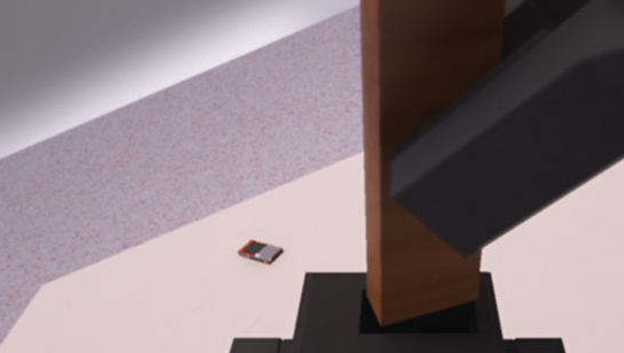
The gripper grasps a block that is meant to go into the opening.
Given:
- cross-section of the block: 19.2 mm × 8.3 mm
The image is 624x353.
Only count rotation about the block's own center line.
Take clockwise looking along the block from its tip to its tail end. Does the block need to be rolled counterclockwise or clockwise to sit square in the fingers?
Counterclockwise
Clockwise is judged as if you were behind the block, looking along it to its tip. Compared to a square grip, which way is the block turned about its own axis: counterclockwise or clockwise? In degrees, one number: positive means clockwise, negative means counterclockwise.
-20
